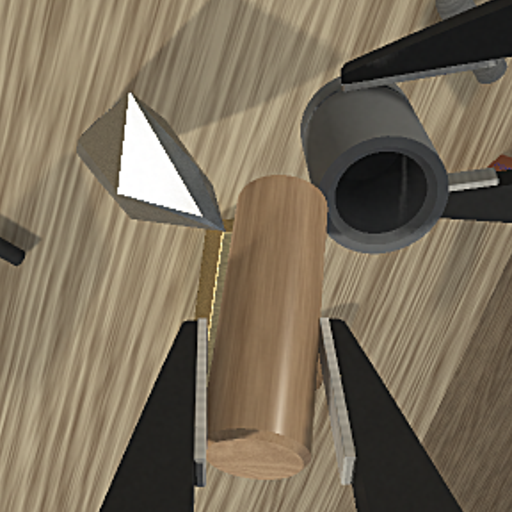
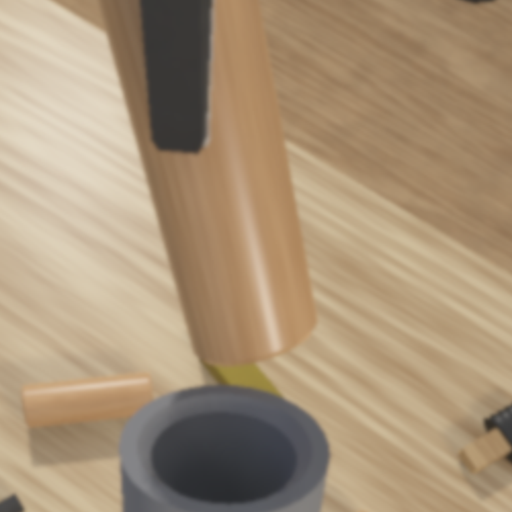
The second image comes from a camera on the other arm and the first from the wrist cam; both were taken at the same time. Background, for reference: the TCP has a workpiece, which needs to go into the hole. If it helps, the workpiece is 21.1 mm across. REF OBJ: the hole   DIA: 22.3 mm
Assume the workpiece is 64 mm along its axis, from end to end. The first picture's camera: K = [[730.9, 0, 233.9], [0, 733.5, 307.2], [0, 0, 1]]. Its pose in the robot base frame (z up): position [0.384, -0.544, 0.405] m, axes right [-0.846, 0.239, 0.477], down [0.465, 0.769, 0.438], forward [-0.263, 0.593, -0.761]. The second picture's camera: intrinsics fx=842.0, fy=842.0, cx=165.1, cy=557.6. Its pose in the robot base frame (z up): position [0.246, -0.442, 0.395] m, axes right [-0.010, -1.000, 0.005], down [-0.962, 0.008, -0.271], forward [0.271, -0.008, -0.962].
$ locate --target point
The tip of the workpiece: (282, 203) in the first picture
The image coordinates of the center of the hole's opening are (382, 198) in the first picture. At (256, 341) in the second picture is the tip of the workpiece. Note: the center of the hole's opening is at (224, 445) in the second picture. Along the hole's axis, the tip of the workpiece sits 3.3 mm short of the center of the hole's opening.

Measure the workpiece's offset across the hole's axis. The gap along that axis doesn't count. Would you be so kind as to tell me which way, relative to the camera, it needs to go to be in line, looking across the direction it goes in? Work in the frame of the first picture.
Away from the camera
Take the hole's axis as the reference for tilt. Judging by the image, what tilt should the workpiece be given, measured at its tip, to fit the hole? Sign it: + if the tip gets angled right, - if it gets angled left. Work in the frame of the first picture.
-13°
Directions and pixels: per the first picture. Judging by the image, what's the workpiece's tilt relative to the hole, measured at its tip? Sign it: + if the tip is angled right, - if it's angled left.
13°
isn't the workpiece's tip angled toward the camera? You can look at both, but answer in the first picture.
yes
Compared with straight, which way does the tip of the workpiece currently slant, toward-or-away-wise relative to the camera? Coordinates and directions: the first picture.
Toward the camera
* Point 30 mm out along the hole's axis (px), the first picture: (408, 269)
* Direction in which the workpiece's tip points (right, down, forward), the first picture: [0.12, -0.82, 0.56]
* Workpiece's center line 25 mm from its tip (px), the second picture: (220, 186)
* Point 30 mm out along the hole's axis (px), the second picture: (236, 254)
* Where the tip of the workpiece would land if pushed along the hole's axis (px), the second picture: (254, 358)
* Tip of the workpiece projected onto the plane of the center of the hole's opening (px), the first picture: (281, 196)
